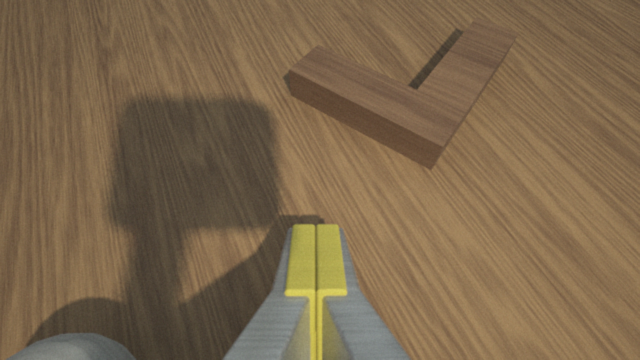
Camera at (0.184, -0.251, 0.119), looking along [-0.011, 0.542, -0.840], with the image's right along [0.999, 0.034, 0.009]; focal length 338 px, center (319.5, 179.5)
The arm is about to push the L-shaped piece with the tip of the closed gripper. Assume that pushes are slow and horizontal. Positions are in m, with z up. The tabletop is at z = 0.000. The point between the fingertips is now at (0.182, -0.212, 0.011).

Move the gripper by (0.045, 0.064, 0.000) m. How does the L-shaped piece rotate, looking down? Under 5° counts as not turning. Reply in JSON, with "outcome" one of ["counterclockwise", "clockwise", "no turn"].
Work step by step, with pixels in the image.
The push goes from (315, 256) to (425, 117).
In the image, it goes mostly up.
The center of mass is at (417, 88). Projected to the push's height, it's at (419, 82).
The push's line passes right of the center of mass.
Pushing up, right of the center of mass, turns it counterclockwise.
Answer: {"outcome": "counterclockwise"}
